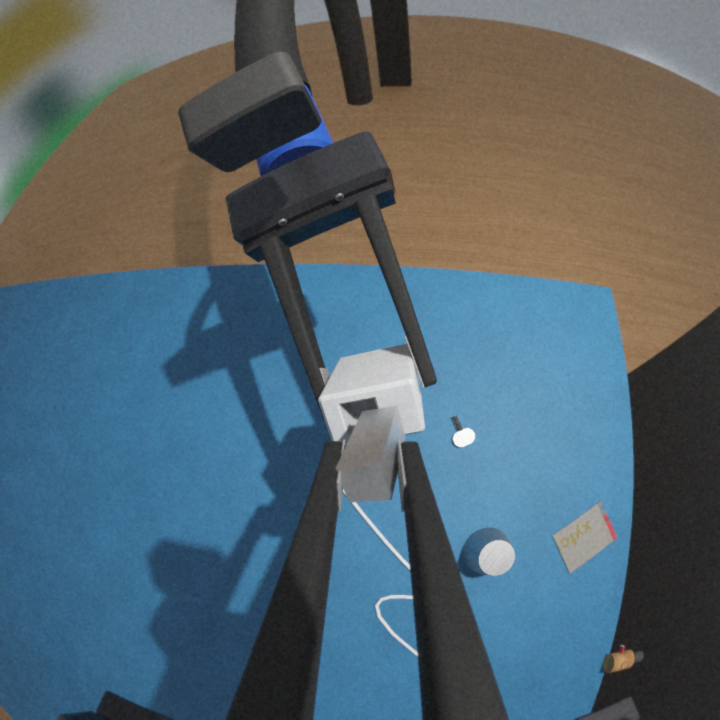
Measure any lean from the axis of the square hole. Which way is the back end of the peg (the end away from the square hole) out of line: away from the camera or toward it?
Away from the camera
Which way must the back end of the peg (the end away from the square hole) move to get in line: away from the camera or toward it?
Toward it
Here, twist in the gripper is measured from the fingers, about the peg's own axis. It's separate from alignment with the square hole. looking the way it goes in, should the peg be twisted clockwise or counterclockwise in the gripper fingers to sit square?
clockwise
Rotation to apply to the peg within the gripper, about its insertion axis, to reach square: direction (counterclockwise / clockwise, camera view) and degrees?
clockwise, 16.2°
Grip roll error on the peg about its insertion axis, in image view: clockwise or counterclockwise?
counterclockwise
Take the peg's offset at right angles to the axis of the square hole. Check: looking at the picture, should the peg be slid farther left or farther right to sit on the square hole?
Farther left
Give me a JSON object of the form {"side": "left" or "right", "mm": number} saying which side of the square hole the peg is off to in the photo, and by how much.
{"side": "right", "mm": 10.1}
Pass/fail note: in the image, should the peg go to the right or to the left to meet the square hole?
To the left
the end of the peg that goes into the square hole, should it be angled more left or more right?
left
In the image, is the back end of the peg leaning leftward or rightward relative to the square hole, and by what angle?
Leftward, 6.4°
